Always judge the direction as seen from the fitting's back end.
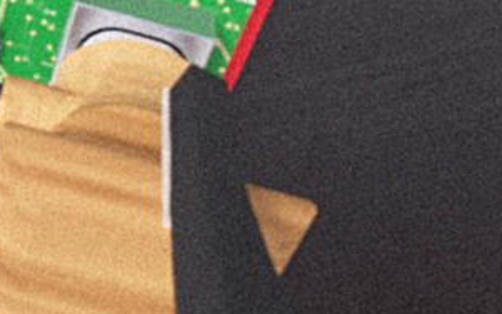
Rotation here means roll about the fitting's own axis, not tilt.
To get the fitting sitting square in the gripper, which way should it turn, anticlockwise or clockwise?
clockwise
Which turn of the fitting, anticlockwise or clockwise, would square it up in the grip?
clockwise
